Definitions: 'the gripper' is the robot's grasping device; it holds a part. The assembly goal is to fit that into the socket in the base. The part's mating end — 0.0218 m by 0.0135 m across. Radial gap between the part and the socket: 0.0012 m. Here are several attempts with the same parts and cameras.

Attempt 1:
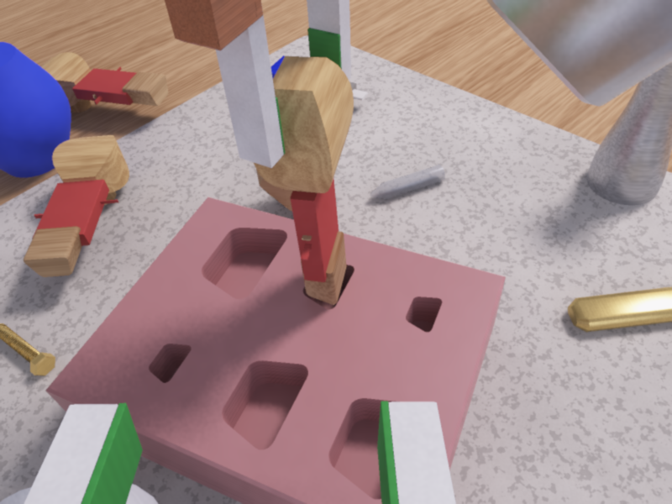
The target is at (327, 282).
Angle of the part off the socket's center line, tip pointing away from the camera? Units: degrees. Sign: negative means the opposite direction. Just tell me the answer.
0

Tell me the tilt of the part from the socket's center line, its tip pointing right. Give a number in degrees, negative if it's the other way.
0

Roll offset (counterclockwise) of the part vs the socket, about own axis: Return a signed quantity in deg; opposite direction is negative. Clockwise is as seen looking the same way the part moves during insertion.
+12

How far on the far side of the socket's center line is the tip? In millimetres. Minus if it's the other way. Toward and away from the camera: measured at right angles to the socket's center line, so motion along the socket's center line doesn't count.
0.0

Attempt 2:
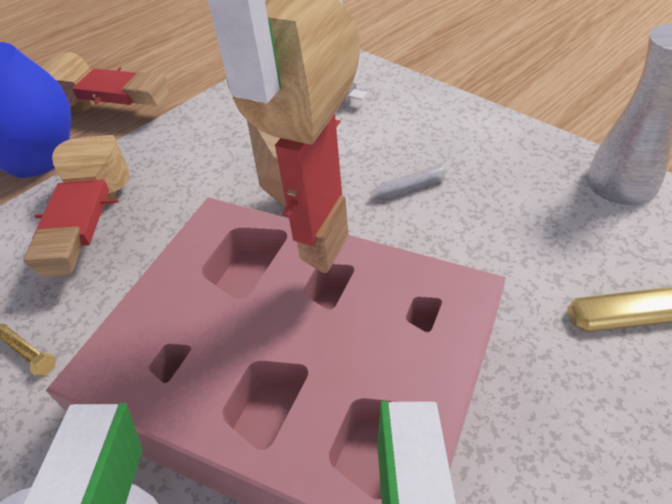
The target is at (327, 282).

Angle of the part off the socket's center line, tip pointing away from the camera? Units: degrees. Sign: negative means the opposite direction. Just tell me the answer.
0

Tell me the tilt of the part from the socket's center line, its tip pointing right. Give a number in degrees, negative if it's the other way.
0

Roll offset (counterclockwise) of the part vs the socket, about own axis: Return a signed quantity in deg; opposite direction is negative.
0

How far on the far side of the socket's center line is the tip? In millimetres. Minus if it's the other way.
0.0

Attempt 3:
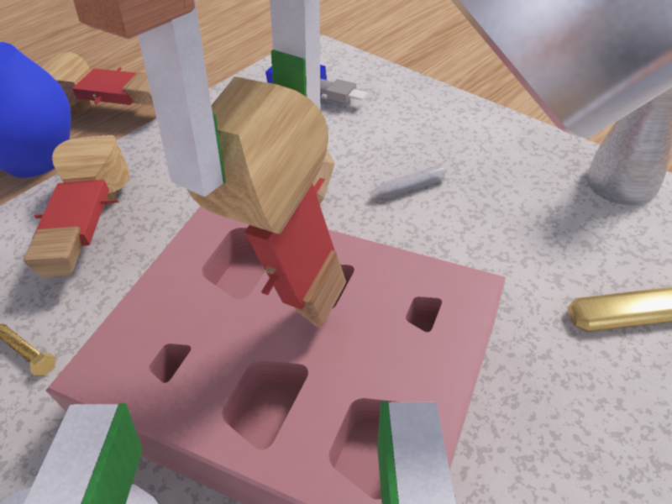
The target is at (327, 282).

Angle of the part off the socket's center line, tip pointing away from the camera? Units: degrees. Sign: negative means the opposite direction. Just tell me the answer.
+6

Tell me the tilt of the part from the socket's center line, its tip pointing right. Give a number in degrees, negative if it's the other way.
+7

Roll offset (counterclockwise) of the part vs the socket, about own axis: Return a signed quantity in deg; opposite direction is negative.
-4

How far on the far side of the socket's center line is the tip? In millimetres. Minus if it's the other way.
-15.7

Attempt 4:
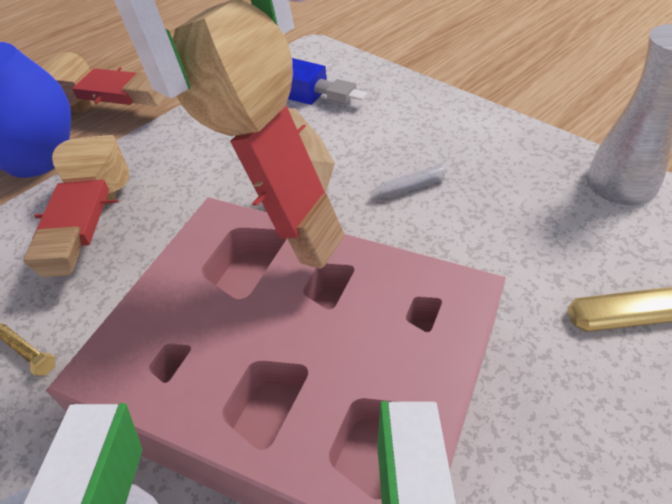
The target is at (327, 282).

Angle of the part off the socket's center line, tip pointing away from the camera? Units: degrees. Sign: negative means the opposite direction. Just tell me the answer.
-16

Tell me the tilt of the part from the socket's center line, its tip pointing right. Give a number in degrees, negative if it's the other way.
+15

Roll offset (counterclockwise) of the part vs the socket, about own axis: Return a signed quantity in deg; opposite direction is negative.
0

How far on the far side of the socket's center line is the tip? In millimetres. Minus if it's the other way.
+4.9

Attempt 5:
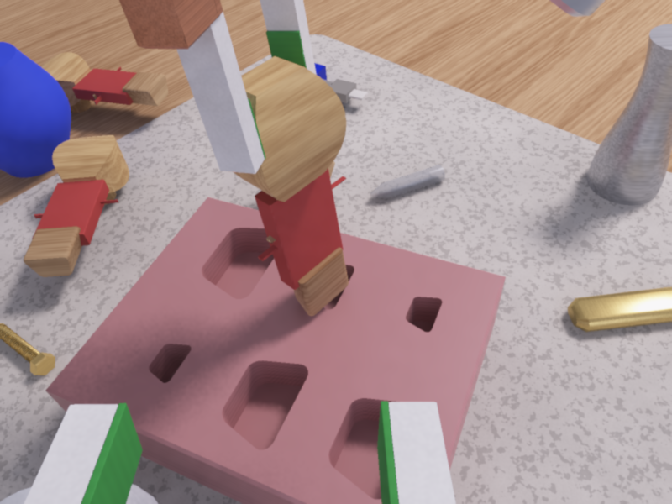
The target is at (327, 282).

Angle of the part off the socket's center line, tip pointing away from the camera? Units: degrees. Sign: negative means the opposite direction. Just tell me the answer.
-3

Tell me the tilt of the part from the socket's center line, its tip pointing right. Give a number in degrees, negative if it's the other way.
+3

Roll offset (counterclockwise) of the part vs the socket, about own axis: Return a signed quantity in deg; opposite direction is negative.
-20

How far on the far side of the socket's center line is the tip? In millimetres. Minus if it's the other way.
-6.3

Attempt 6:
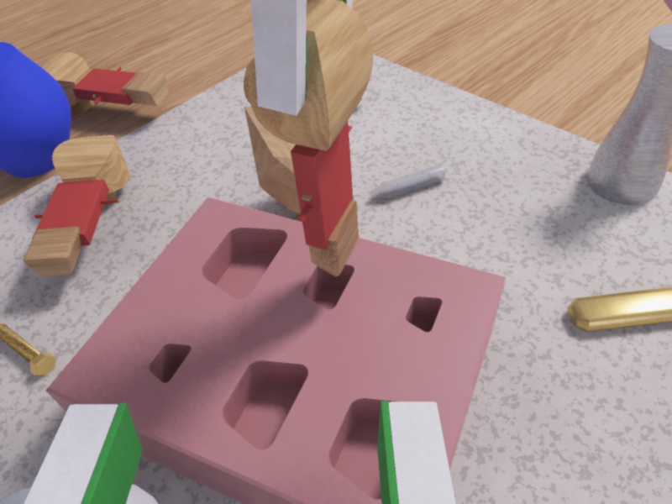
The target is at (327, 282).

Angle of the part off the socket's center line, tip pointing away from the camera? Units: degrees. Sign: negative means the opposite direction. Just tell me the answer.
0

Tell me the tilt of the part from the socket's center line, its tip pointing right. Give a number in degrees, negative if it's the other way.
0

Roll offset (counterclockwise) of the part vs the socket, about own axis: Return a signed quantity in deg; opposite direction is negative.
+1

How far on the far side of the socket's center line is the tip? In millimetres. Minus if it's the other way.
+1.0

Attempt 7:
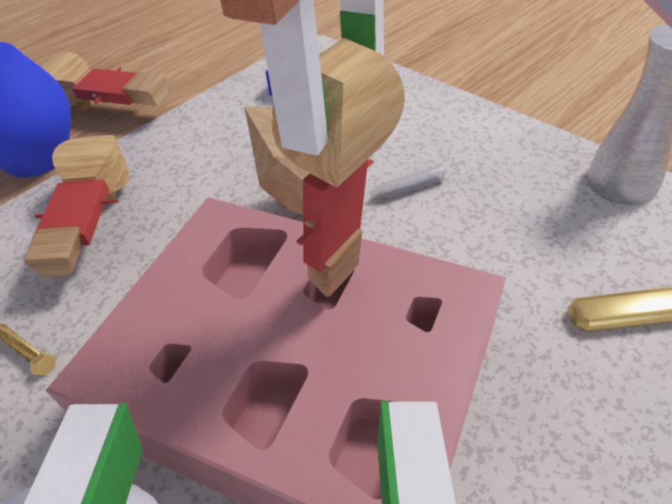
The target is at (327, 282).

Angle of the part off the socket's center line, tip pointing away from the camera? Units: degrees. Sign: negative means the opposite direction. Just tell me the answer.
+3

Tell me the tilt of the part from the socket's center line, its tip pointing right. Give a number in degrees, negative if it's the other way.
-6

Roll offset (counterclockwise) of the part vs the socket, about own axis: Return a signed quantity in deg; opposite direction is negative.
-12

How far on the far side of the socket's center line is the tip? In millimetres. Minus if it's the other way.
-0.7
